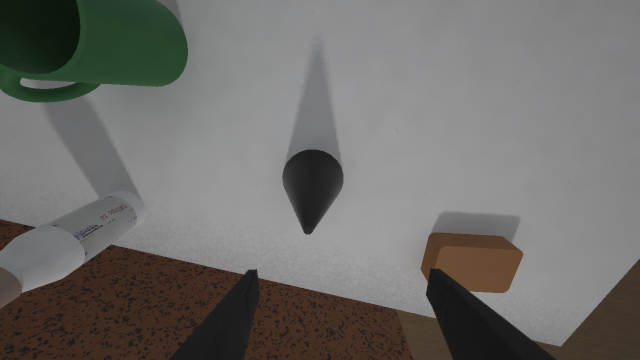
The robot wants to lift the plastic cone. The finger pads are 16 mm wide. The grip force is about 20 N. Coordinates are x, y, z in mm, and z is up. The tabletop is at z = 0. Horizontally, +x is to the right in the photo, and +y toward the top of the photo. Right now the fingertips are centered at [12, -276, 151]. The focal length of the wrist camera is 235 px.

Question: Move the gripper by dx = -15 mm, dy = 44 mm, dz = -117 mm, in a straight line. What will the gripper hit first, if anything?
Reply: Nothing

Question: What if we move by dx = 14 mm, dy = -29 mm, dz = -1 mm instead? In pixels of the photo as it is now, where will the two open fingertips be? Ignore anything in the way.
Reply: [290, 325] and [445, 324]

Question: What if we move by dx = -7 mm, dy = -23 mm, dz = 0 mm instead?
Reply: [248, 317] and [407, 317]

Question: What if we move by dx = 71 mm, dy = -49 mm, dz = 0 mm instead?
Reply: [393, 352] and [542, 352]

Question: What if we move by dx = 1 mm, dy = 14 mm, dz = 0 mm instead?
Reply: [258, 258] and [435, 257]
